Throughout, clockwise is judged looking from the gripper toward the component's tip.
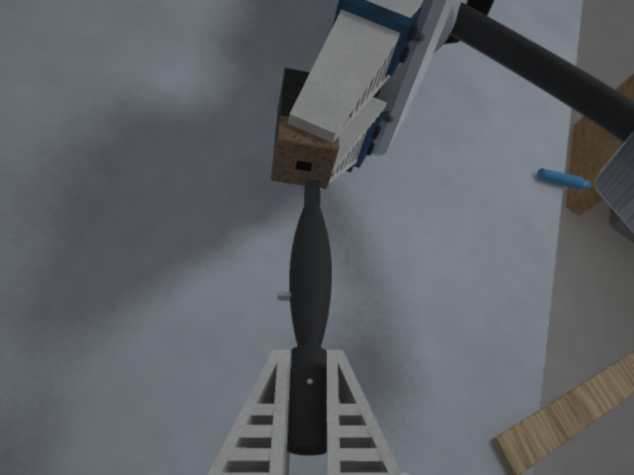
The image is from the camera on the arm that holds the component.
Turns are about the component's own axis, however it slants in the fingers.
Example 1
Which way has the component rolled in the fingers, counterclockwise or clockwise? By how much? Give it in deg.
Clockwise, 8 degrees
